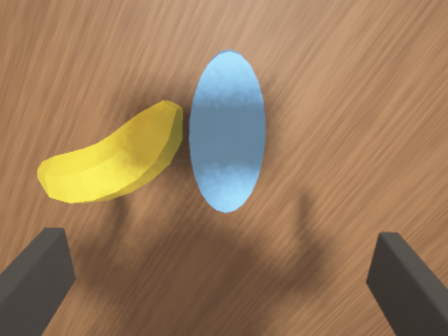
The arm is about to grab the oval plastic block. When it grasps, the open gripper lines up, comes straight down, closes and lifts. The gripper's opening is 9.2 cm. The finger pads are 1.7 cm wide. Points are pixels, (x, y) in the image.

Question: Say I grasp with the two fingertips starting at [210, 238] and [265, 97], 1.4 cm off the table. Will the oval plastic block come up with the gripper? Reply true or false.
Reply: false
